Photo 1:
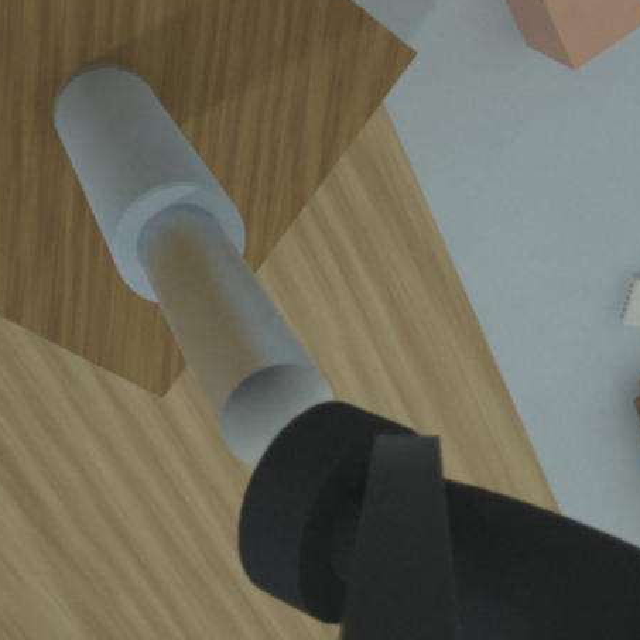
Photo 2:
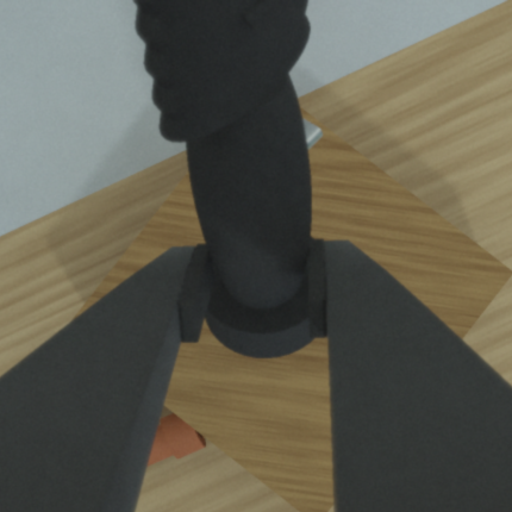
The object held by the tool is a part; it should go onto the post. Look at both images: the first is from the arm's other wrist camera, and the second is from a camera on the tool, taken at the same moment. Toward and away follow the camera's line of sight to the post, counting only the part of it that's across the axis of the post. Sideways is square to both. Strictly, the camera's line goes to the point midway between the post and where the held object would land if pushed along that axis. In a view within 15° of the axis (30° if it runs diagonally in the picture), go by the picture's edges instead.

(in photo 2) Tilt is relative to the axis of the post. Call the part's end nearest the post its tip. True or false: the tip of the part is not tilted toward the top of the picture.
True
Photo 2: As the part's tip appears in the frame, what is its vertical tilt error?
Tip tilted down
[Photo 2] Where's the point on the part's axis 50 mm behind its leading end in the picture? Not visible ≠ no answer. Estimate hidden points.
(239, 90)
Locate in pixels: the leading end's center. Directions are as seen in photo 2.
(267, 302)
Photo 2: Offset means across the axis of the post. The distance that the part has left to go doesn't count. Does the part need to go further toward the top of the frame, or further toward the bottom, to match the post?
Further toward the top
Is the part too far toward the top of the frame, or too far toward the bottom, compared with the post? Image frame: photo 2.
Too far toward the bottom
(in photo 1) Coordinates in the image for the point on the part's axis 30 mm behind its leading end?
(557, 611)
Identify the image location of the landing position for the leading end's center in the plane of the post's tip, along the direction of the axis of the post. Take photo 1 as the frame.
(265, 418)
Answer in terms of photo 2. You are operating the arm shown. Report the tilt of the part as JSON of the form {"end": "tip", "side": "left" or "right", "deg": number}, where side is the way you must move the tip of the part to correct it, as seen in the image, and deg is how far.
{"end": "tip", "side": "left", "deg": 2}
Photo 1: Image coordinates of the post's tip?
(278, 416)
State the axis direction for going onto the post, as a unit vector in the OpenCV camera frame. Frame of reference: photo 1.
[-0.37, -0.40, 0.84]
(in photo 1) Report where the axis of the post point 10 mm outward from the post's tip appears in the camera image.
(304, 460)
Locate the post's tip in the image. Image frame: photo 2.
(271, 294)
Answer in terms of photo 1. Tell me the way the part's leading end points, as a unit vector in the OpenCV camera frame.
[-0.79, -0.26, 0.55]
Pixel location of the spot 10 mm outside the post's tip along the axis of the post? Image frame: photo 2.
(268, 293)
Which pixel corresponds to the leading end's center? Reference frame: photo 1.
(308, 496)
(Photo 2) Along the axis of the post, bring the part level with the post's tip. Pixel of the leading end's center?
(271, 303)
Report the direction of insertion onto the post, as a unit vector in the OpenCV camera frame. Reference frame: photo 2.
[0.01, 0.02, 1.00]
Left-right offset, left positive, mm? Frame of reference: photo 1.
1.5 mm
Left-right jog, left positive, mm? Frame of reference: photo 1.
-1.5 mm
